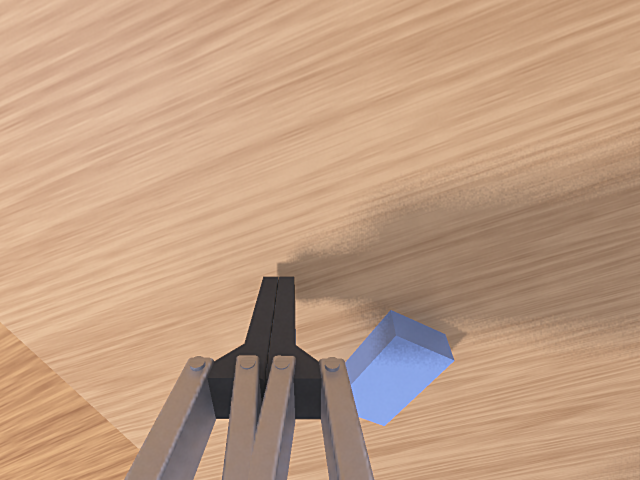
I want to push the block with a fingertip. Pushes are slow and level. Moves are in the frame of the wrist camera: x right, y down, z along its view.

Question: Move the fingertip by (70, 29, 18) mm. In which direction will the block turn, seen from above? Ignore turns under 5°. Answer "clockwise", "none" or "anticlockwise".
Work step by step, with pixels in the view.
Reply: The push goes from (279, 295) to (437, 353).
In the view, it goes mostly right.
The center of mass is at (387, 371).
The push's line passes above the center of mass.
Pushing right, above the center of mass, turns it clockwise.
Answer: clockwise
